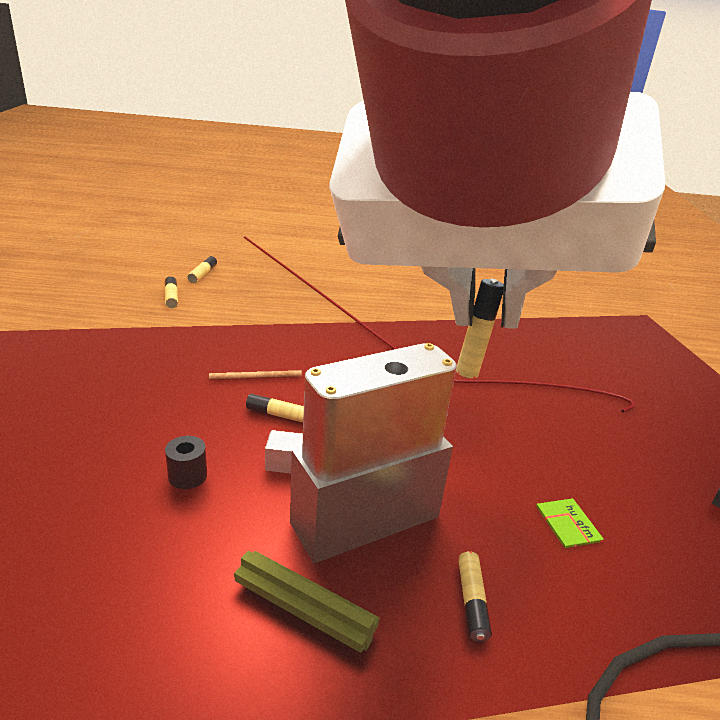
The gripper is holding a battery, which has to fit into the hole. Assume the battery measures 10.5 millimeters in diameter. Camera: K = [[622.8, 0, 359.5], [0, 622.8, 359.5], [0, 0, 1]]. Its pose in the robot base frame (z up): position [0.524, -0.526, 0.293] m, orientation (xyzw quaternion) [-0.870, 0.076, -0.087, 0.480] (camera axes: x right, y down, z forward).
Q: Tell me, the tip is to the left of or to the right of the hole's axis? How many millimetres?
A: 32 mm right
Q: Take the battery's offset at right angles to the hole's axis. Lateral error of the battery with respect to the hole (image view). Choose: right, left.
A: Right
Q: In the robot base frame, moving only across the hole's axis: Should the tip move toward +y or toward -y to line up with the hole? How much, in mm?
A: 15 mm +y
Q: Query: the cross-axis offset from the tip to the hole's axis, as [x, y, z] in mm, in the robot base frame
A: [-28.9, 14.6, 0.0]
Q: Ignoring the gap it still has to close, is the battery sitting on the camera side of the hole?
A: Yes
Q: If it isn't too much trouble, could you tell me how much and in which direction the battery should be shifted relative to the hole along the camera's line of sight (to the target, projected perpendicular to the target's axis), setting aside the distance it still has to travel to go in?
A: 2 mm away from the camera
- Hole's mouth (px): [396, 368]
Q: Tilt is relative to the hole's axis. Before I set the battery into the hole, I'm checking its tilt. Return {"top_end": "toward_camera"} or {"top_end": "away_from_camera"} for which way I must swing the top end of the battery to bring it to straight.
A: {"top_end": "toward_camera"}
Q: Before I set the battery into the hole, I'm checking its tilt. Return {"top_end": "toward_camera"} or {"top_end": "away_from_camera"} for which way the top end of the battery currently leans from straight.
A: {"top_end": "away_from_camera"}
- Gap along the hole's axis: 5 mm
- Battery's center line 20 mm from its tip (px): [478, 333]
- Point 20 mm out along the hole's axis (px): [401, 331]
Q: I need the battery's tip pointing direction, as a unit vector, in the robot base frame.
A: [-0.13, -0.09, -0.99]
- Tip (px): [466, 373]
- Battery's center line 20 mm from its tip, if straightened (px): [474, 335]
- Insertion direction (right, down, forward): [-0.08, 0.85, 0.52]
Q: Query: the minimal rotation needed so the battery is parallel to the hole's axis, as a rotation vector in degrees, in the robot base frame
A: [5, -8, 0]
